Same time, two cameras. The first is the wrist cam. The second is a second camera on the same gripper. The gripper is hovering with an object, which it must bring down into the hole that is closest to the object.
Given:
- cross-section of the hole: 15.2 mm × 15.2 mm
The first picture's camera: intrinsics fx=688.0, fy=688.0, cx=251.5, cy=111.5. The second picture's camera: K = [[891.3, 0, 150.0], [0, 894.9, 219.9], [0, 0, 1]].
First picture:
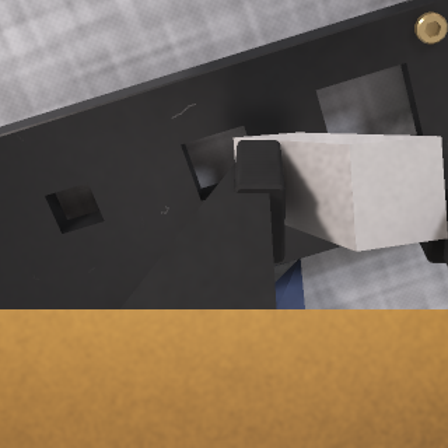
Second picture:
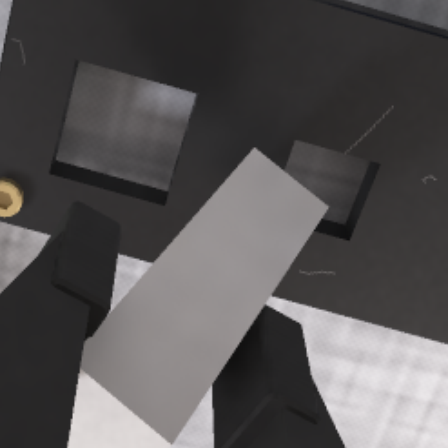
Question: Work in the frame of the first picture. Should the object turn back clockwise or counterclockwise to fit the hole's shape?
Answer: counterclockwise
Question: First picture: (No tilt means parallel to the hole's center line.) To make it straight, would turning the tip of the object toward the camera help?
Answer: Yes
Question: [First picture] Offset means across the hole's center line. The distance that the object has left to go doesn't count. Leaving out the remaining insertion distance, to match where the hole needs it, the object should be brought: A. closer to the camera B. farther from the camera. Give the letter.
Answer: B
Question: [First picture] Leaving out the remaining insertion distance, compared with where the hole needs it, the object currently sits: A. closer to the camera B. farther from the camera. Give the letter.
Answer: A
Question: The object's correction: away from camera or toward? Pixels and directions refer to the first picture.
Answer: Away from the camera.
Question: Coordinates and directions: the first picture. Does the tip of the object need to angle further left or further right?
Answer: Further right
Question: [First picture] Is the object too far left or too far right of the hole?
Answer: right
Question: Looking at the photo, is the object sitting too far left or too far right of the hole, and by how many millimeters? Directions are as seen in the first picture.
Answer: Too far right, 10.1 mm
